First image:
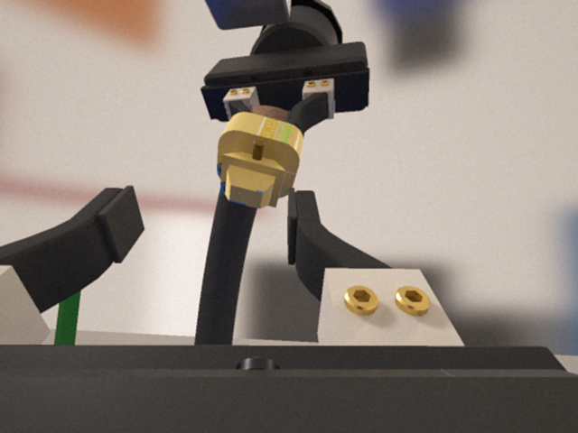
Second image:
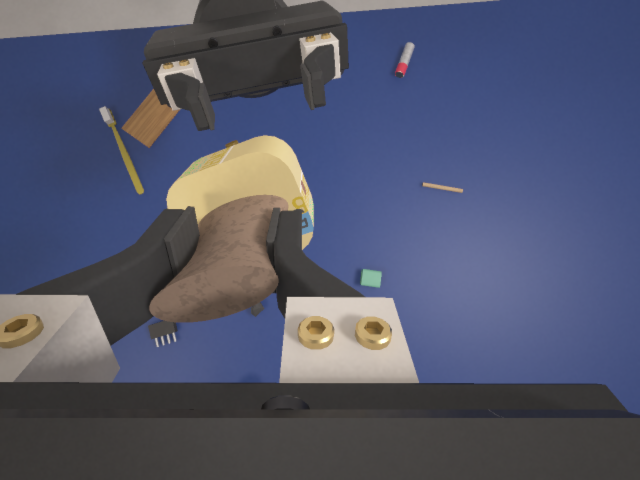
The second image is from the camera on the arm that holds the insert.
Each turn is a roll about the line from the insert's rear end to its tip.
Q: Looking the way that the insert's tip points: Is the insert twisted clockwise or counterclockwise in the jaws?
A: Counterclockwise

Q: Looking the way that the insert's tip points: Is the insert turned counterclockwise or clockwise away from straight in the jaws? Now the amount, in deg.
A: Counterclockwise, 21°

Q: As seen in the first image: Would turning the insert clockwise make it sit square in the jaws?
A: No
